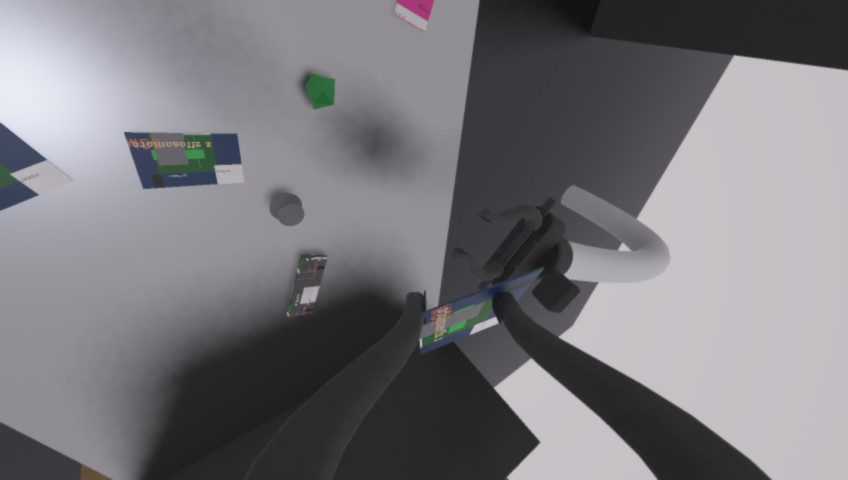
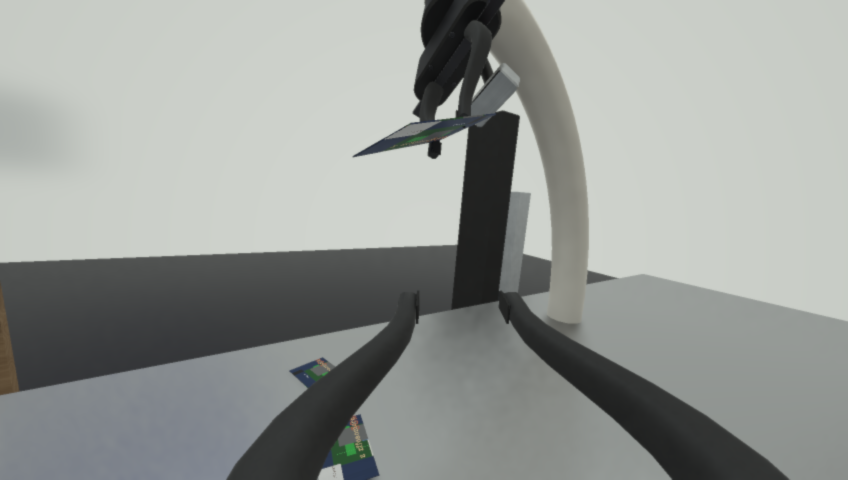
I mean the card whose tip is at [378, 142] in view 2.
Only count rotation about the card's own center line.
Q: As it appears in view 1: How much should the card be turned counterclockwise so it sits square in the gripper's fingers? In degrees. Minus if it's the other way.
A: -21
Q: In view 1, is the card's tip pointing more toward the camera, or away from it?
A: Away
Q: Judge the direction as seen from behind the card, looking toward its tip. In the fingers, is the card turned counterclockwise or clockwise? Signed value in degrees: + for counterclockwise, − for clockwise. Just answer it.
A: 21
